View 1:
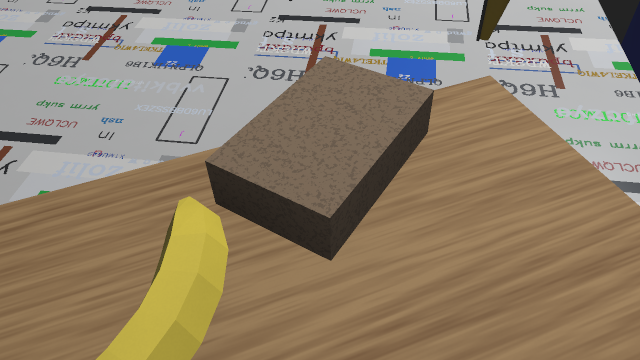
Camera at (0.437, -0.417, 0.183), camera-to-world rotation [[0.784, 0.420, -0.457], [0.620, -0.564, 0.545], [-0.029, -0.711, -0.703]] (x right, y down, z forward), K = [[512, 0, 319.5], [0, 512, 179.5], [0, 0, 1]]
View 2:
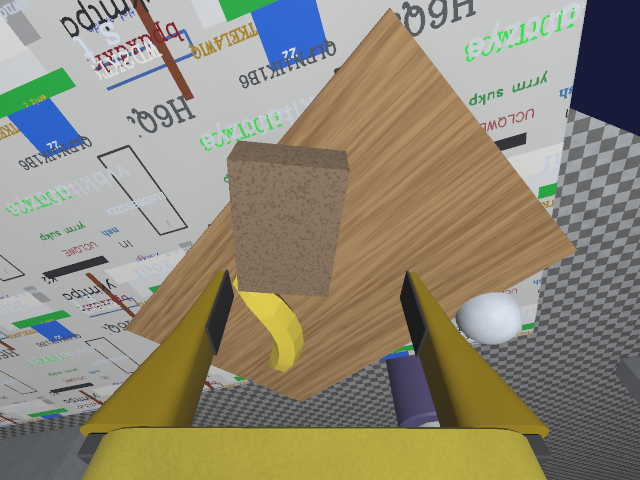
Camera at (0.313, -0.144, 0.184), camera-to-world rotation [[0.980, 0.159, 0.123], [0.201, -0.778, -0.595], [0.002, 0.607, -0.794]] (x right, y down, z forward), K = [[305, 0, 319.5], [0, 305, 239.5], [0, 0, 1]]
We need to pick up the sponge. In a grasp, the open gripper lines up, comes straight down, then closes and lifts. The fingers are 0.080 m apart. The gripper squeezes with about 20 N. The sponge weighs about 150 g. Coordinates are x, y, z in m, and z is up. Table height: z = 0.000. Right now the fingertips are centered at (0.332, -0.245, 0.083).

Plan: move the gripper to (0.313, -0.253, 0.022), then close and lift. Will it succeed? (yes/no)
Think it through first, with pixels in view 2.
Open fingertips: (222, 218) and (349, 220)
Their height above the table: 0.022 m
Way in: clear.
The fingers overlap it by 0.006 m from their tips.
Width at the pads: 0.067 m
Once gripped, the pads press on it about 5° from head-on.
Weight: about 150 g
Center of mass: (287, 227), 0.011 m horizontally from the middle of where it's gripped
The pads can hold that.
Answer: yes

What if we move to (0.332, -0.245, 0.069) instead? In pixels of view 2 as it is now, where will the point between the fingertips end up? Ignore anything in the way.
(317, 264)

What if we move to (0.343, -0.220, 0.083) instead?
(355, 245)

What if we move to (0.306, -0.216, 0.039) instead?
(279, 176)

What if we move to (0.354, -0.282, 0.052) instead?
(339, 293)

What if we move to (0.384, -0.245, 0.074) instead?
(416, 285)

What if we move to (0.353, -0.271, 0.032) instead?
(340, 259)

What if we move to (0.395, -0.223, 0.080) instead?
(461, 264)
